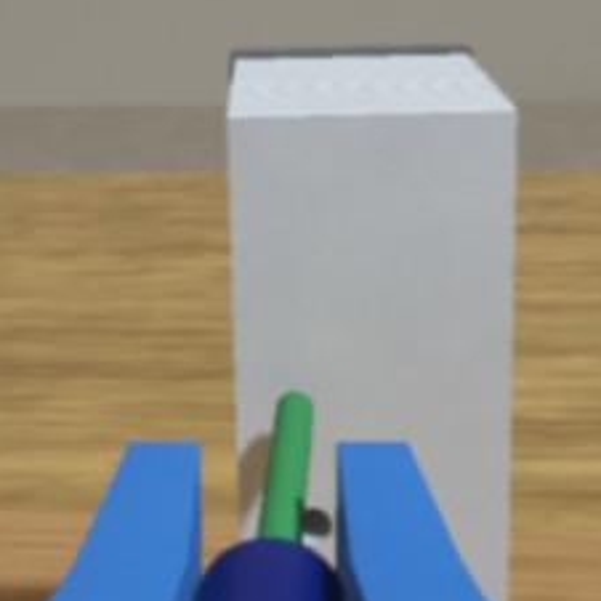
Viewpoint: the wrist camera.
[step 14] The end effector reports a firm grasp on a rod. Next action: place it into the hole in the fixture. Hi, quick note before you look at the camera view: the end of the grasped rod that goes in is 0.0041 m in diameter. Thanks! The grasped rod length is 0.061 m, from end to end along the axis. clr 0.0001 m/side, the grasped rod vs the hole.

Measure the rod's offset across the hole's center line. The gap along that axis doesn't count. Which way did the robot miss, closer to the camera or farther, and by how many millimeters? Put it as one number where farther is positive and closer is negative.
-15.3 mm
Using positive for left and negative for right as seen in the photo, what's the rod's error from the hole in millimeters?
+1.2 mm
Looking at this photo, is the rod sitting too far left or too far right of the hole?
It's sitting too far left.
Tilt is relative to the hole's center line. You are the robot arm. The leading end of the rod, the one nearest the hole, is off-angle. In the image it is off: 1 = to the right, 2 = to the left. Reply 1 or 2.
1
